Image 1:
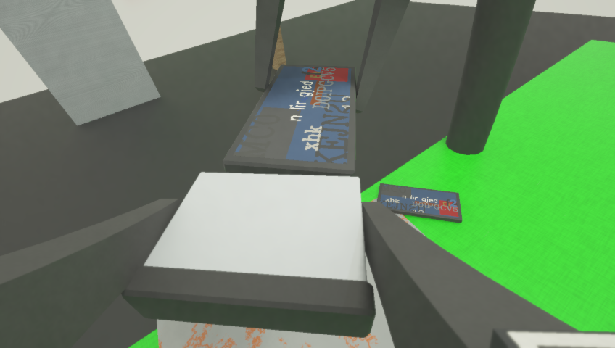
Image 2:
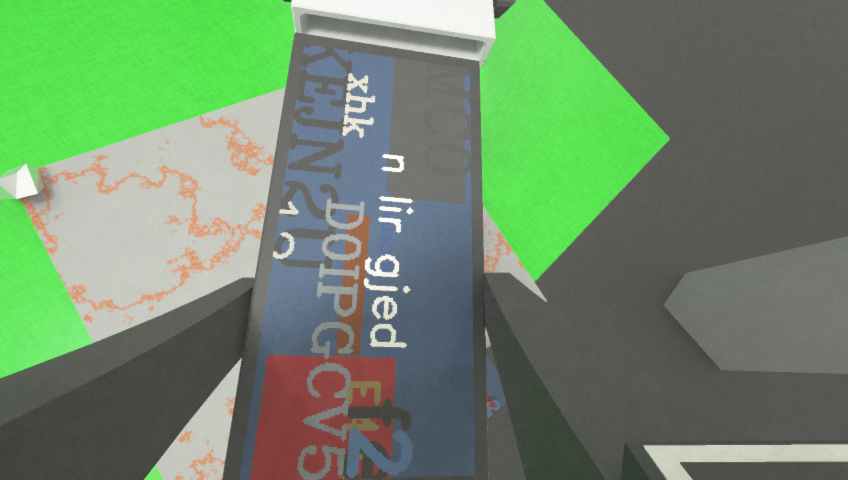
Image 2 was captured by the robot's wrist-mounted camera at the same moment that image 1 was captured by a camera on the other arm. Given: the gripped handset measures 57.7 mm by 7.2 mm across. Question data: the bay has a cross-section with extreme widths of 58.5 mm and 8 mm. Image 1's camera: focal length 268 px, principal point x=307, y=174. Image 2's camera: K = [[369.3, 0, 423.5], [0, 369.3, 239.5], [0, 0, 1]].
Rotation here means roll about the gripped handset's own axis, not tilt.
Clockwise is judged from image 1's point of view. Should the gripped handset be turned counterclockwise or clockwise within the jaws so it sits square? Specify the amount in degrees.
12 degrees clockwise

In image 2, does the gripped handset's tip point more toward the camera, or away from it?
Away

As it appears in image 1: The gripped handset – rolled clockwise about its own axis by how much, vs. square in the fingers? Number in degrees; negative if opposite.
-12

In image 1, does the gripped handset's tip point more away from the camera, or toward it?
Toward

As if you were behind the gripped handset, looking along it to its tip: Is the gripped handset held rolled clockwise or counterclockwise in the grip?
Clockwise

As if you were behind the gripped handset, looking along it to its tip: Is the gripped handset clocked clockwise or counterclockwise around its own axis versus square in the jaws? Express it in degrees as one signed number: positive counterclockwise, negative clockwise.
-12
